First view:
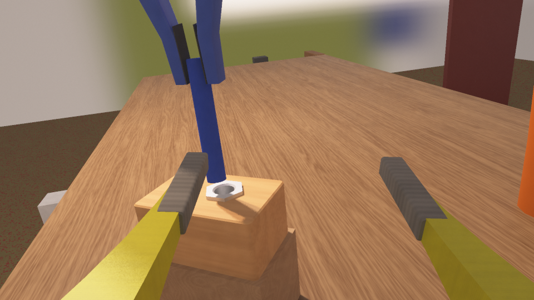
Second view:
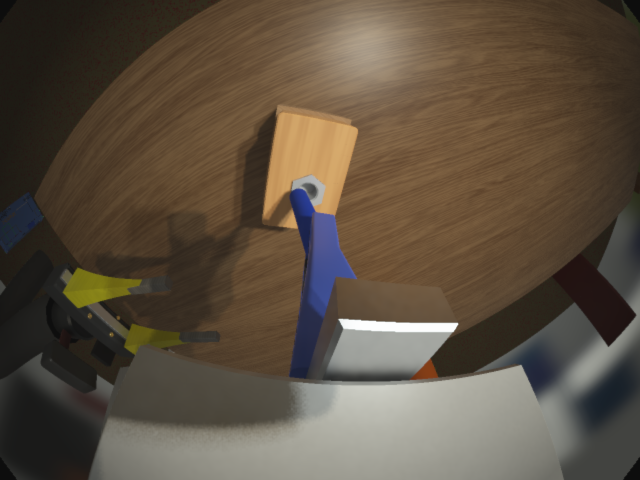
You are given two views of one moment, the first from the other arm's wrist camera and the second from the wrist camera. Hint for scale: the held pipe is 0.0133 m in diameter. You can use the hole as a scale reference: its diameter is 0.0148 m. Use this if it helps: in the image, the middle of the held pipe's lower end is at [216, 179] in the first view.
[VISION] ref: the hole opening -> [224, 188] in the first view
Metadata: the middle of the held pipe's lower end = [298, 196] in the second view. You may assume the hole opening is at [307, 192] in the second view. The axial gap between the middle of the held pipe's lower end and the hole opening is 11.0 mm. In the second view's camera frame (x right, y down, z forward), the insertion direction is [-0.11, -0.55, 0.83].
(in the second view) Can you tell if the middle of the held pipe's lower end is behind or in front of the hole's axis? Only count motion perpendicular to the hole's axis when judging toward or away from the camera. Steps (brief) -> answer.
The second view: tip at [298, 196], hole at [307, 192]
The first view: tip at [216, 179], hole at [224, 188]
Let g be the gap along the axis, d the offset away from the second view's camera, and s the offset to the right in the second view
s ≈ -7.4 mm
In the second view it looks 1.9 mm out along the axis: 0.38 g + 0.92 d + 0.05 s = 1.9
In the first view it looks 6.9 mm out along the axis: 0.9 g - 0.12 d + 0.43 s = 6.9
Solving: g = 10.9 mm, d = -2.0 mm
Answer: In front
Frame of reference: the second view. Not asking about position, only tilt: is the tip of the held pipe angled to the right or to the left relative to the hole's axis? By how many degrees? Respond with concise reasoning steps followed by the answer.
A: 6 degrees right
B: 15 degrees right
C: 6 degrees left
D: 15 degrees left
Tip at [298, 196]
30 mm back along its center line: [304, 212]
If it were straight, that would be at [299, 215]
The difference has a component of 5.1 px to the right
At about 1.59 px/mm, that's 5.1 / 1.59 = 3.2 mm
Its tail end leans asin(3.2 / 30) = 6° that way, so its tip points to the left
Answer: C
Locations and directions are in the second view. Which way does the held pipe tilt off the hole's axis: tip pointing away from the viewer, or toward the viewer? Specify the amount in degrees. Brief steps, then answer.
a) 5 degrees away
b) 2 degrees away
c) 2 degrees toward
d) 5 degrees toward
Tip at [298, 196]
30 mm back along its center line: [304, 212]
If it were straight, that would be at [299, 215]
The difference has a component of 1.8 px toward the viewer
At about 1.41 px/mm, that's 1.8 / 1.41 = 1.3 mm
Its tail end leans asin(1.3 / 30) = 2° that way, so its tip points away from the viewer
Answer: b
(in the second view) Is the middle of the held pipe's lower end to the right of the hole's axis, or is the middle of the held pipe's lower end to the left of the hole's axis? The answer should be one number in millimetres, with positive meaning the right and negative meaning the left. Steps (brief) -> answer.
Tip at [298, 196], hole at [307, 192]
Gap along the axis ≈ 11.0 mm
Pushed straight in, it lands at [298, 191]
Its miss has a component of 9.5 px to the left
Scale that way ≈ 1.28 px/mm
Offset = 9.5 / 1.28 = 7.4 mm
Answer: -7.4
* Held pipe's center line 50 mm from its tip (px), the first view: [204, 108]
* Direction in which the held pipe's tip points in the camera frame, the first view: [0.12, 0.96, 0.25]
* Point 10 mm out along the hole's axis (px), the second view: [308, 197]
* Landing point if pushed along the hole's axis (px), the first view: [219, 193]
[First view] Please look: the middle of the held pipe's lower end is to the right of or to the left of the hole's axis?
Left
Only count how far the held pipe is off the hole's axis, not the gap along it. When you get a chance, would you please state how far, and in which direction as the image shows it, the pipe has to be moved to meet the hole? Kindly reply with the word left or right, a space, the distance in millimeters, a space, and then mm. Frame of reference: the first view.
right 4.1 mm
